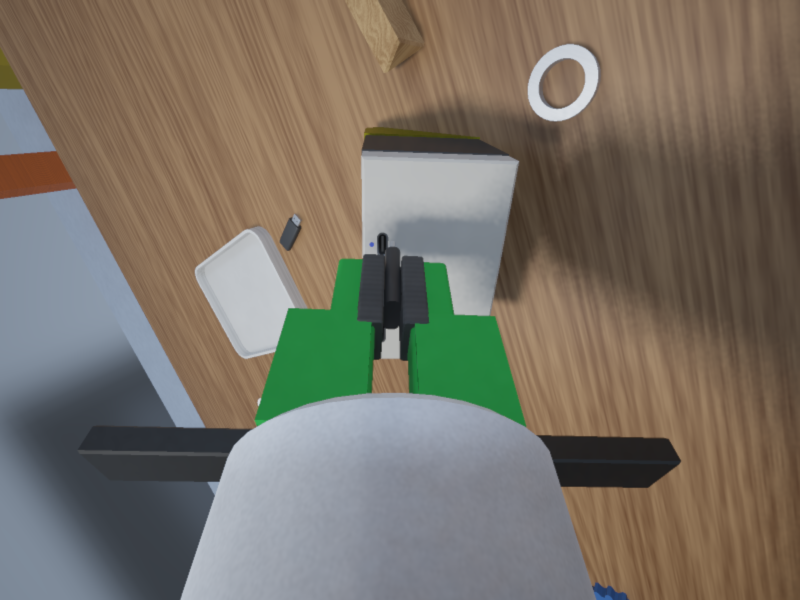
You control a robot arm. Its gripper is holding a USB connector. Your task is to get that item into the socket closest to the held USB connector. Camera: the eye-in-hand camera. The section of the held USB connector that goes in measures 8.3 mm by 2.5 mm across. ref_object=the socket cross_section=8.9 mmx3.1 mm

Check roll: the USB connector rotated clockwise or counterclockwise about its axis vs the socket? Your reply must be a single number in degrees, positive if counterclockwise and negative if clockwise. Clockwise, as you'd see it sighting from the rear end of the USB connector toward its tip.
-1

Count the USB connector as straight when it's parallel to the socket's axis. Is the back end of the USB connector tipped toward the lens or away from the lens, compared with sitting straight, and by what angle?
Away from the lens, 13°

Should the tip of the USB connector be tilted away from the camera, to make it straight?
Yes

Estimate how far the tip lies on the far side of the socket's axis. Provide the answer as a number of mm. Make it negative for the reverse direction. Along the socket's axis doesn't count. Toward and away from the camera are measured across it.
-1.2

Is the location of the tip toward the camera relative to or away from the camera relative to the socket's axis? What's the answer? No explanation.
toward

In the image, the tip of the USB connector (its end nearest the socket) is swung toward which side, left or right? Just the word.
right

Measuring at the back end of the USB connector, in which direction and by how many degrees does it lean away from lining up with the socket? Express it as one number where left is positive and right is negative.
+3°

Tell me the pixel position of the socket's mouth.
[382, 244]

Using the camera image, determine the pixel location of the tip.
[392, 249]

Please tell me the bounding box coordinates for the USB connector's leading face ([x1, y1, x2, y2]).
[388, 240, 395, 258]

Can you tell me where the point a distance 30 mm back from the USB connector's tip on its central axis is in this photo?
[391, 303]

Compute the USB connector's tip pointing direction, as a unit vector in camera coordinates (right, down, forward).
[-0.01, -0.68, 0.74]

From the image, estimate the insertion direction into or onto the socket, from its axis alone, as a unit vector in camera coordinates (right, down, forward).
[-0.05, -0.49, 0.87]

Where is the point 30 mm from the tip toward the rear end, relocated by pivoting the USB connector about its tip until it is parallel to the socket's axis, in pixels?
[395, 285]

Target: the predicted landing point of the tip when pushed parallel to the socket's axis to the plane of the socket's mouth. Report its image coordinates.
[391, 241]
